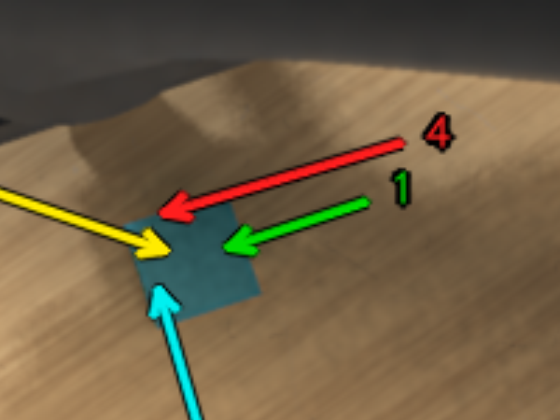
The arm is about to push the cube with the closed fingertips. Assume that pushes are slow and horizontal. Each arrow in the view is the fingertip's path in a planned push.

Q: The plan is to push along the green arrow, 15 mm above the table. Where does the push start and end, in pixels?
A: From (365, 202) to (228, 247)

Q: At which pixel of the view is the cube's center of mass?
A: (190, 260)

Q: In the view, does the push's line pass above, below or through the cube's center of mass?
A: Through it

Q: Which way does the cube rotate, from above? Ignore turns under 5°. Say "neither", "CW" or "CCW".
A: neither
